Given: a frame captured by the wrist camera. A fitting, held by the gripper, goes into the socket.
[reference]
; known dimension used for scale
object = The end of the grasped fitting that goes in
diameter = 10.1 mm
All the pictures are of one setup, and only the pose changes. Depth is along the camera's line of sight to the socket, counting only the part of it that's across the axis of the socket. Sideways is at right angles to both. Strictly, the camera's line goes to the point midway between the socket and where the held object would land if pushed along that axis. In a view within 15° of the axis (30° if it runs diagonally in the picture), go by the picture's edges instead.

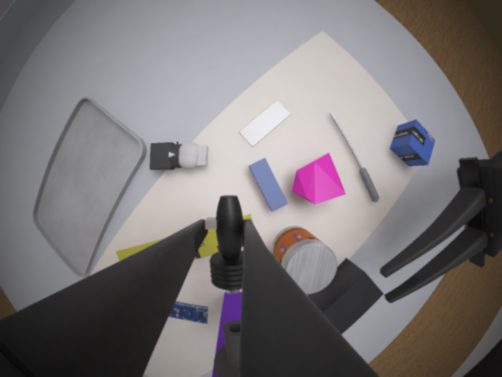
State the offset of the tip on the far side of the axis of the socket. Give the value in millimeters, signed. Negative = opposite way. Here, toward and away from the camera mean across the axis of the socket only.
5
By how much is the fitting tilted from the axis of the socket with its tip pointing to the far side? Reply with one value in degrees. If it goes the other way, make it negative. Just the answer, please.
4
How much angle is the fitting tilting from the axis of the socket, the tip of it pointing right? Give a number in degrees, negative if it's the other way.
-2
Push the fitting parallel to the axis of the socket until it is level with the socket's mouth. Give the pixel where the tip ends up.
[236, 323]

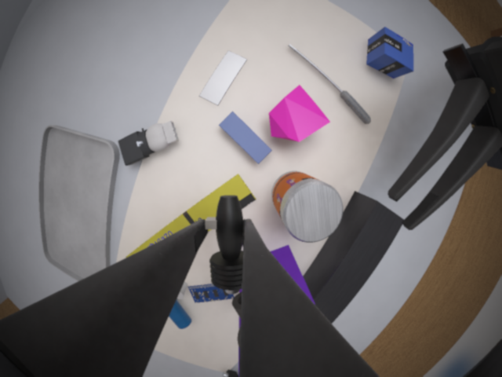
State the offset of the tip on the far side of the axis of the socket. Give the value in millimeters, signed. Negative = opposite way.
9
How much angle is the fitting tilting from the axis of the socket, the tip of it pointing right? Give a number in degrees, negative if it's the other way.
-21
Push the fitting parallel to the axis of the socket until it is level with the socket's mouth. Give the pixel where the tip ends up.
[235, 295]

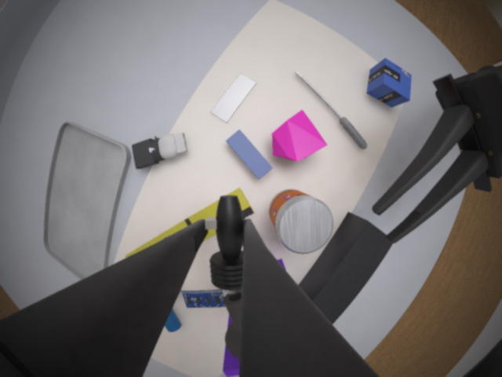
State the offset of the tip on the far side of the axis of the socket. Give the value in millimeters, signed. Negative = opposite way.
-3
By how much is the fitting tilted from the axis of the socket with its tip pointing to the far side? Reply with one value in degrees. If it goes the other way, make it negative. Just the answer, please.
5
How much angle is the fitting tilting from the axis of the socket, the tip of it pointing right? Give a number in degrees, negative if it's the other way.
-15
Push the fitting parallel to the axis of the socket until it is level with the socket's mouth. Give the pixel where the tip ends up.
[236, 299]

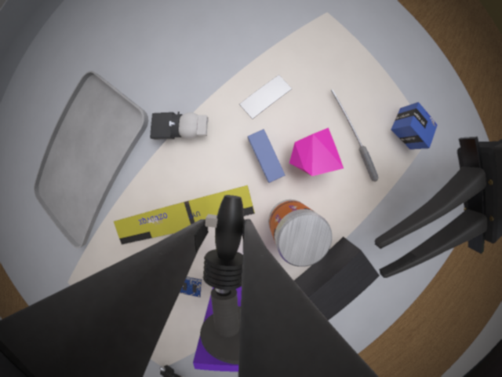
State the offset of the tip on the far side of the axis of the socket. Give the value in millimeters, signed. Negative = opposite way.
-3
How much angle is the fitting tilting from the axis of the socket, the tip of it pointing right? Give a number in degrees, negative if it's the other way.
-8
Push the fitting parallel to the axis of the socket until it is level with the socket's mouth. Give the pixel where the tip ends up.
[223, 294]

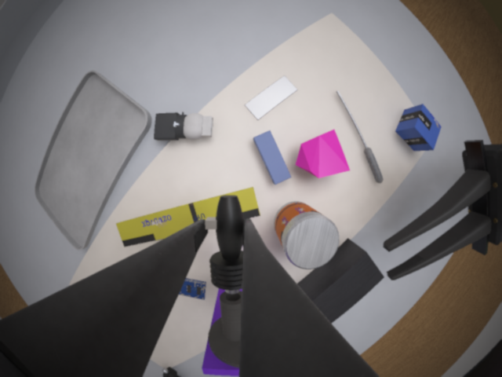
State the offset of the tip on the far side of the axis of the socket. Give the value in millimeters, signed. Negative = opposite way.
0
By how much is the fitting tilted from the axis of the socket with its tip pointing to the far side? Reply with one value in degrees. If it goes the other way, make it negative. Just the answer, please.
0
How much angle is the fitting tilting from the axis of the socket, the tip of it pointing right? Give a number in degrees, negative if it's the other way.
0
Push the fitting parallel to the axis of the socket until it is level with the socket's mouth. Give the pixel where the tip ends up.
[232, 296]
